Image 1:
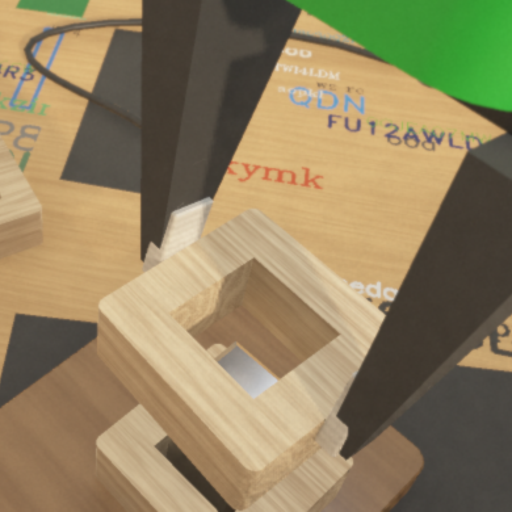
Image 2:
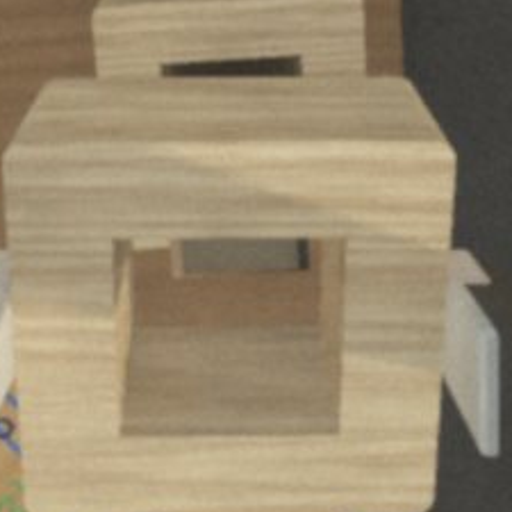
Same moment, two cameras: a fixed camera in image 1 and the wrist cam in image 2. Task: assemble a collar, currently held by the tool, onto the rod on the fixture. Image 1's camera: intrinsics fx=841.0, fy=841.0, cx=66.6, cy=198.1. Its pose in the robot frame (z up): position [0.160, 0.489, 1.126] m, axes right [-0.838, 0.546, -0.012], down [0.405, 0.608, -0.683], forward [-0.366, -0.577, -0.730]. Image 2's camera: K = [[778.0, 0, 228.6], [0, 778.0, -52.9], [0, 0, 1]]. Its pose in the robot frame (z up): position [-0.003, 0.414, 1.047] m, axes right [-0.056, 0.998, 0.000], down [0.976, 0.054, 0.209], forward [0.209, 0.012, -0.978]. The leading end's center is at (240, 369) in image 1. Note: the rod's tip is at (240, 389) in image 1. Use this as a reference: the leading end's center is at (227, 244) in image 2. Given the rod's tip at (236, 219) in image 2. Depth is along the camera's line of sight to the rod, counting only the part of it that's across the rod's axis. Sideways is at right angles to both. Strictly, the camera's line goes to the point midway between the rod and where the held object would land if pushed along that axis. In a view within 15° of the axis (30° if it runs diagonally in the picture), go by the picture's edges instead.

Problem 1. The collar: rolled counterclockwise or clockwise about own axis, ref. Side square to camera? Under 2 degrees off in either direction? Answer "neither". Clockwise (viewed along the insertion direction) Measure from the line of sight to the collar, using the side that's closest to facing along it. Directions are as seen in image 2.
neither
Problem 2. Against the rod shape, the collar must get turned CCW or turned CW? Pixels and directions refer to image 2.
CCW
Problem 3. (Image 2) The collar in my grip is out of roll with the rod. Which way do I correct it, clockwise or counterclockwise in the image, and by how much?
Counterclockwise, by 4°.
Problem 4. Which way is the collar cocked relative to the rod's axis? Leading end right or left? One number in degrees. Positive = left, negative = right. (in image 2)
+1
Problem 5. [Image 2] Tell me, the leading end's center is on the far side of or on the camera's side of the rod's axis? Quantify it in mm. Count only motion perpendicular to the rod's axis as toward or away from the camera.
0.3 mm to the camera's side
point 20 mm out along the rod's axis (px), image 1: (251, 345)
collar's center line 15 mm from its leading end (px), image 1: (250, 336)
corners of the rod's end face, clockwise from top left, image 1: (188, 385), (237, 345), (292, 392), (242, 436)
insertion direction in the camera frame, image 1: [0.01, 0.68, 0.73]
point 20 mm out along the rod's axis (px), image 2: (238, 302)
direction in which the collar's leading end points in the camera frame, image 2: [-0.01, -0.21, 0.98]
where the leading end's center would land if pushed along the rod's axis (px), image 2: (227, 217)
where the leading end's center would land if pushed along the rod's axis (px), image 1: (236, 384)
